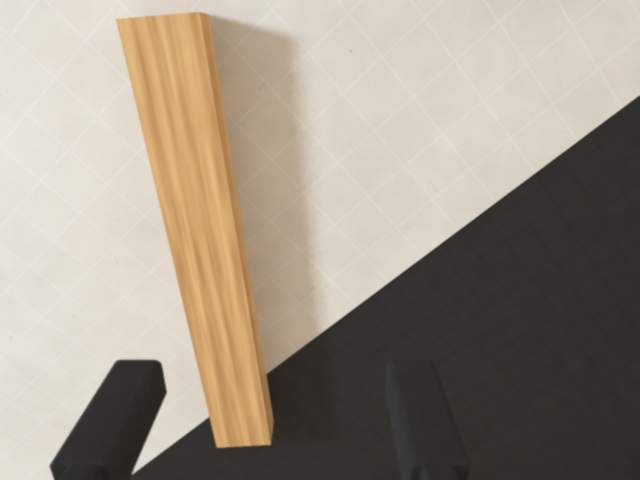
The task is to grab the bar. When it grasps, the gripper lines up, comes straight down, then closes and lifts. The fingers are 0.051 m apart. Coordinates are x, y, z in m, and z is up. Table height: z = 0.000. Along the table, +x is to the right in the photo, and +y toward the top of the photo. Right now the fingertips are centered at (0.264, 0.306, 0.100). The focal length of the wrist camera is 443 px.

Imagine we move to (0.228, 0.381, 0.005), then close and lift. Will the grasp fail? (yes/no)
no

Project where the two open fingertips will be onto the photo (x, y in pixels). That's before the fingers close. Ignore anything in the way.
(116, 30) and (259, 30)

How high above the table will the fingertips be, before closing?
0.005 m

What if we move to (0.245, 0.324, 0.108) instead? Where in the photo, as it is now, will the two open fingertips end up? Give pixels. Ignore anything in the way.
(42, 336) and (300, 336)

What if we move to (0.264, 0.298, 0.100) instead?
(170, 403) and (383, 403)
